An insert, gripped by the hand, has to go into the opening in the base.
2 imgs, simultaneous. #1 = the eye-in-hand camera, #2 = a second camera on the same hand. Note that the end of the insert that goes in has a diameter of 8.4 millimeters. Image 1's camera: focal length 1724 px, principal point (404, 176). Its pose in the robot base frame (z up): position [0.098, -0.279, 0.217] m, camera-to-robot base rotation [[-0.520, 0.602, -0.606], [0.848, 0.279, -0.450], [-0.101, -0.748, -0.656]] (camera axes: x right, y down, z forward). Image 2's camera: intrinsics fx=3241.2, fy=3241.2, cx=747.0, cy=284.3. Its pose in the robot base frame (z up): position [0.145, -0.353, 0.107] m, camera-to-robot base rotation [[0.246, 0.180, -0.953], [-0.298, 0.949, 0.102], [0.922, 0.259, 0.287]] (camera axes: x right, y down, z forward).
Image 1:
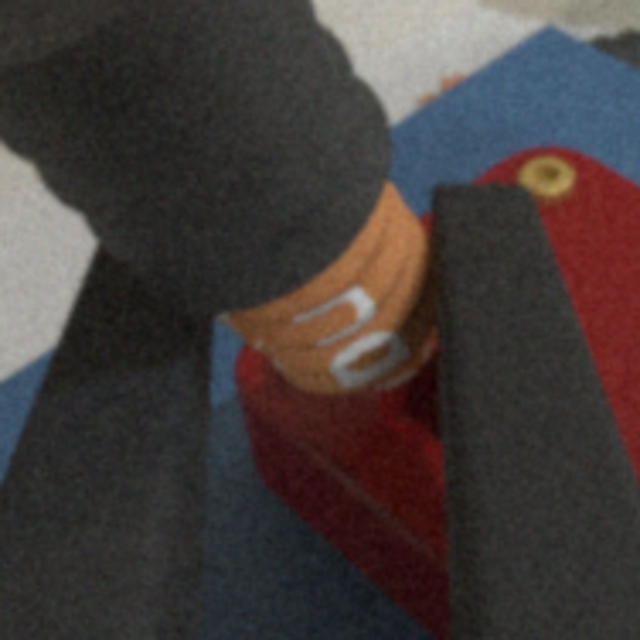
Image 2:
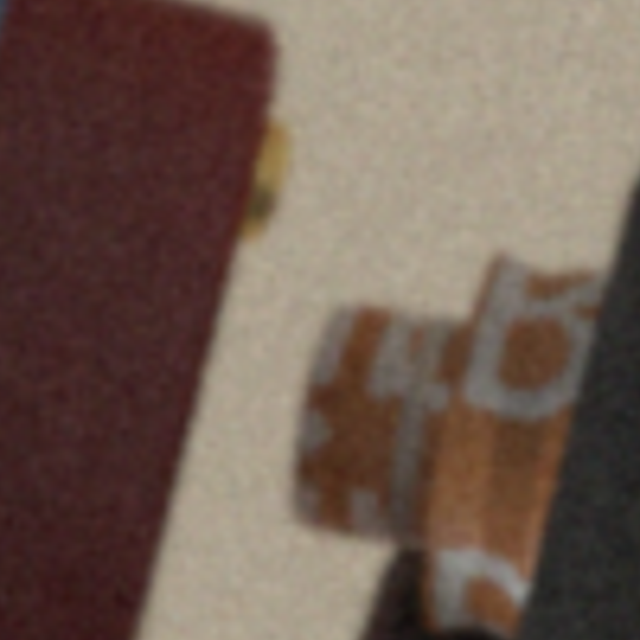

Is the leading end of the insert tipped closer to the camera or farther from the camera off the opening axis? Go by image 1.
Farther

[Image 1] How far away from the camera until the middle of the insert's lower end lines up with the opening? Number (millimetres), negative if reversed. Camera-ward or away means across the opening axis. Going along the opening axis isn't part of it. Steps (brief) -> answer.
Image 1: leading end at (383, 339), opening at (437, 394)
Image 2: leading end at (320, 414), opening at (148, 454)
Let g be the gap along the axis, d the offset away from image 1's camera, and s the offset to the right in image 1
s ≈ -3.2 mm
In image 1 it looks 4.3 mm out along the axis: 0.67 g + 0.75 d + 0.01 s = 4.3
In image 2 it looks 5.5 mm out along the axis: 0.99 g - 0.08 d - 0.1 s = 5.5
Solving: g = 5.3 mm, d = 1.0 mm
Answer: -1.0

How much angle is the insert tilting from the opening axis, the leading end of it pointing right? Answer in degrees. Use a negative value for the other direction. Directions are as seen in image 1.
18
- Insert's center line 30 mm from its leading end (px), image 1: (184, 97)
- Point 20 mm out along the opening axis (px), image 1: (410, 189)
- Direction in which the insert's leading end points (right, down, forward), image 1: [0.38, 0.54, 0.75]
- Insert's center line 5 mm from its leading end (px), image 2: (456, 438)
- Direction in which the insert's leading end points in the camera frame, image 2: [-0.98, -0.17, 0.06]
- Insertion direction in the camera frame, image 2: [-0.92, -0.26, -0.29]
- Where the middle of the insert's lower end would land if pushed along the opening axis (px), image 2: (175, 376)
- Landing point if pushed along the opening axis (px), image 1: (391, 389)

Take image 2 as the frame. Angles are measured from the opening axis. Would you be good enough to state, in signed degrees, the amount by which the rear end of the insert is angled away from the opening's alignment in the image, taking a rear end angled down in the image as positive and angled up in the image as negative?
-4°

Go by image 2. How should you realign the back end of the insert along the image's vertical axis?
Tilt it down
